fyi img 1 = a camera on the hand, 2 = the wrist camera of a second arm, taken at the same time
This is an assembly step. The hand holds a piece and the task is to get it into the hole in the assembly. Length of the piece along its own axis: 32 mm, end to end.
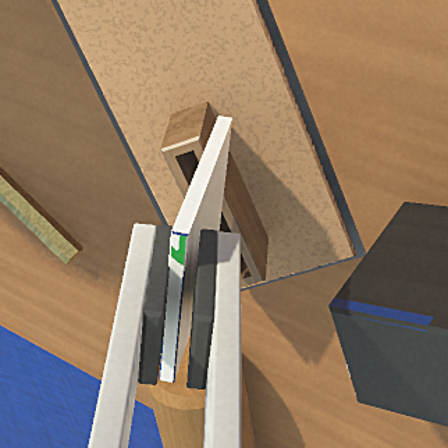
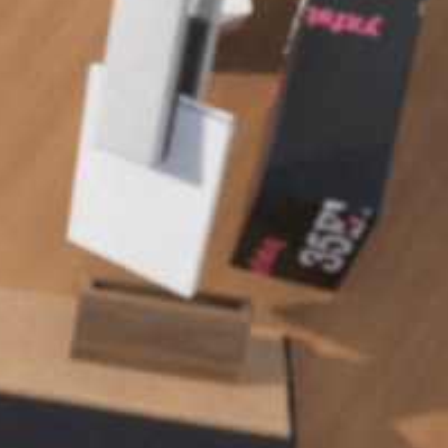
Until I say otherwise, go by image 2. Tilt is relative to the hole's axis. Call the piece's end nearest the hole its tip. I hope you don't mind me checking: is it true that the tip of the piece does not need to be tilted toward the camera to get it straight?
No

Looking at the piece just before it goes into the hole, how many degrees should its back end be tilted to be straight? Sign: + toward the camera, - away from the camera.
-6°

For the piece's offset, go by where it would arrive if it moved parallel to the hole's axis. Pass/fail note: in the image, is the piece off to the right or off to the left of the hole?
Off to the left

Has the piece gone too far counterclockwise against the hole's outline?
No

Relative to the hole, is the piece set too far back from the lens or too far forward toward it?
Too far back from the lens, 3 mm.

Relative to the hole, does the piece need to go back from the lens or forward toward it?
Forward toward the lens, 3 mm.

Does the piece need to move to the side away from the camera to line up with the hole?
No
